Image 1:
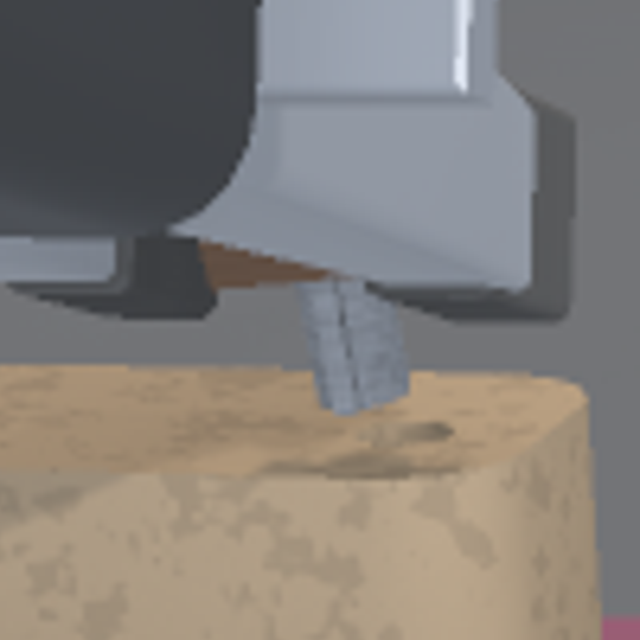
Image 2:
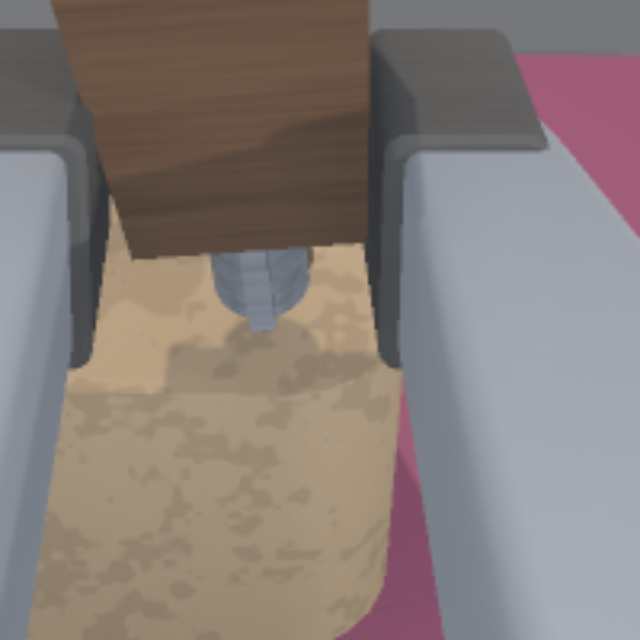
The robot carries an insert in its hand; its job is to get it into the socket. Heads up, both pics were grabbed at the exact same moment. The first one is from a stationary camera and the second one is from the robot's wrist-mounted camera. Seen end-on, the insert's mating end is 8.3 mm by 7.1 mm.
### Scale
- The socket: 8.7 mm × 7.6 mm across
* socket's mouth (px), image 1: [405, 432]
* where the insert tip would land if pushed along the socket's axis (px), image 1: [369, 456]
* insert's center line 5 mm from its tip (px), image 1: [353, 334]
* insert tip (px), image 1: [365, 396]
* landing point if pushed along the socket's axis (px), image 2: [262, 325]
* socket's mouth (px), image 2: [265, 254]
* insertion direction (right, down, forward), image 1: [0.09, 0.98, 0.17]

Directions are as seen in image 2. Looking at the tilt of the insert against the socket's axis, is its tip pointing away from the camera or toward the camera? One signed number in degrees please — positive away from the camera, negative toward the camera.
+4

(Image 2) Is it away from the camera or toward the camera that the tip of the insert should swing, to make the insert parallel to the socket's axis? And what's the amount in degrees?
toward, 4 degrees
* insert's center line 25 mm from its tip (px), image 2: [227, 40]
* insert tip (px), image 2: [262, 282]
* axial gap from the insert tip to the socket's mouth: 4.7 mm
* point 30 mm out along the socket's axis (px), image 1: [379, 50]

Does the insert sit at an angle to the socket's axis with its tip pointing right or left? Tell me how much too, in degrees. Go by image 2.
right, 6 degrees

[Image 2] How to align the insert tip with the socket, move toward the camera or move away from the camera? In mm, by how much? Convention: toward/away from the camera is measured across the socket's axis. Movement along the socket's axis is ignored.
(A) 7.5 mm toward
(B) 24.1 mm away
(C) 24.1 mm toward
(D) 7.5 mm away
D

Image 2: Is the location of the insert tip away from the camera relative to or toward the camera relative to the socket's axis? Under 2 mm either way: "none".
toward
